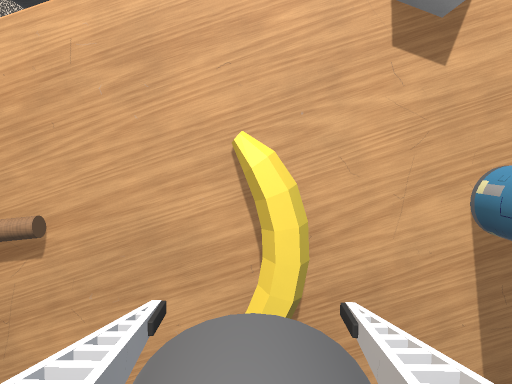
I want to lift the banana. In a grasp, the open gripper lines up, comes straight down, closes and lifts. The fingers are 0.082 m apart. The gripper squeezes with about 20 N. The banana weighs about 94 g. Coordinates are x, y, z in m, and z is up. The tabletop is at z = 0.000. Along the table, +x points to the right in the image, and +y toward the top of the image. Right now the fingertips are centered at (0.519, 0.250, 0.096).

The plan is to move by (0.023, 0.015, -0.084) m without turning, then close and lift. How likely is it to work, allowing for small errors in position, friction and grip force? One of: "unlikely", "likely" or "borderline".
borderline

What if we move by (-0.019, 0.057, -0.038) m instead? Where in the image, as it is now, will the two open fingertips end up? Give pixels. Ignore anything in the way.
(147, 180) and (292, 182)

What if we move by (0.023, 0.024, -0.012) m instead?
(217, 250) and (380, 252)

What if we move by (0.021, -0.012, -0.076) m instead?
(225, 276) and (342, 277)

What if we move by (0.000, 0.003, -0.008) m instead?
(170, 294) and (336, 296)

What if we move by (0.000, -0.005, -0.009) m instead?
(171, 308) and (335, 310)

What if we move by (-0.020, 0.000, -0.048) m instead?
(154, 273) and (288, 274)

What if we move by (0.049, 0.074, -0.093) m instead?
(264, 152) and (378, 154)
